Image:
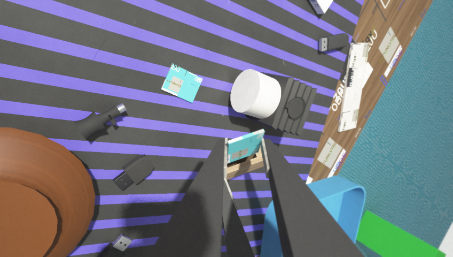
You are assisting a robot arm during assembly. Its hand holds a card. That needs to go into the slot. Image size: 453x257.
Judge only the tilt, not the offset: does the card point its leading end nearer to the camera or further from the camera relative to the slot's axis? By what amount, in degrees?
0°
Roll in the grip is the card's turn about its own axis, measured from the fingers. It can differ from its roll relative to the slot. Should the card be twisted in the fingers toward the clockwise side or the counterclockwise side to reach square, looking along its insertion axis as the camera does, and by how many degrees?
the clockwise side, 22 degrees
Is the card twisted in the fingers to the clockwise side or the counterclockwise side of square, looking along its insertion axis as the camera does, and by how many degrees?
the counterclockwise side, 22 degrees
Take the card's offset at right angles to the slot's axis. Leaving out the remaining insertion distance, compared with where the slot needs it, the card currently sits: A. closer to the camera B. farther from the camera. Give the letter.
A
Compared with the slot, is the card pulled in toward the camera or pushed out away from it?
Pulled in
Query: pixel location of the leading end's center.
[242, 156]
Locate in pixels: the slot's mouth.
[241, 160]
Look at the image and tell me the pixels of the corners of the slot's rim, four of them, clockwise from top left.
[225, 163], [255, 152], [257, 157], [227, 167]
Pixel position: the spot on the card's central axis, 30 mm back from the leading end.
[246, 137]
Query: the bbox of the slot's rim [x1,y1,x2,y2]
[225, 152, 257, 167]
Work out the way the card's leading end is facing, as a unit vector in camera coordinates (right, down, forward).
[-0.03, 0.48, 0.87]
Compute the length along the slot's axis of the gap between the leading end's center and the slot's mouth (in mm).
27.8 mm
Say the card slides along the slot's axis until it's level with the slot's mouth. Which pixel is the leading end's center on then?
[239, 170]
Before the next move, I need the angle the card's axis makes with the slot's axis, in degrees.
0°
